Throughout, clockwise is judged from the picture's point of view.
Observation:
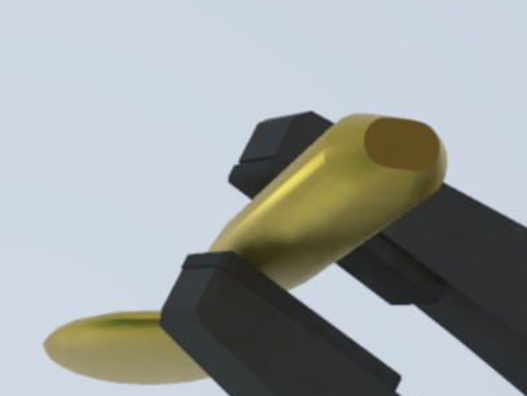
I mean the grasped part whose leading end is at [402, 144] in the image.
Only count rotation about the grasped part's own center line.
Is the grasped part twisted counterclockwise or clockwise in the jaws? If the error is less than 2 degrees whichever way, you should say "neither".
counterclockwise
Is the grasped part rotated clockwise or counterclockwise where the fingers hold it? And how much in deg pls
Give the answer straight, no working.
counterclockwise, 22 degrees
